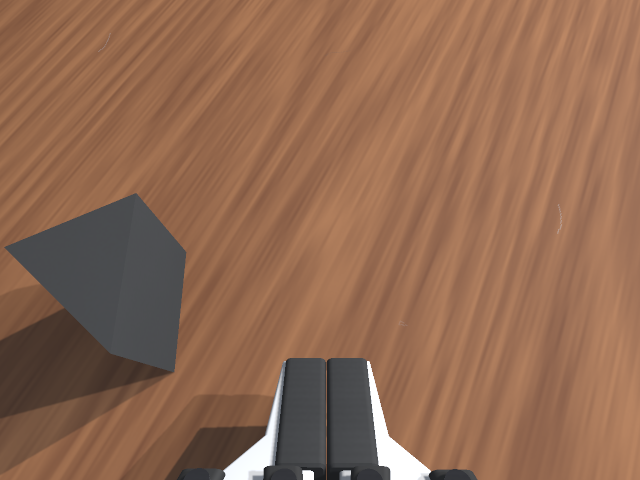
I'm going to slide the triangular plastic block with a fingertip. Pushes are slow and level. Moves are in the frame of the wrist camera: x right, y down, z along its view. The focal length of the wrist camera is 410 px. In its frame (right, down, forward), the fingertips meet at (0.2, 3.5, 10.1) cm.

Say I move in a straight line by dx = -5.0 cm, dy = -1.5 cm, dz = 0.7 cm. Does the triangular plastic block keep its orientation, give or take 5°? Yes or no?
No

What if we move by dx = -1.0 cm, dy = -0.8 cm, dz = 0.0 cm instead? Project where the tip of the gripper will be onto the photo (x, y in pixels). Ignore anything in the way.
(287, 349)

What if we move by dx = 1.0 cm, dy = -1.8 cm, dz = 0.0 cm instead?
(367, 309)

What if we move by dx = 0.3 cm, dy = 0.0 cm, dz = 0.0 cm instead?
(337, 382)
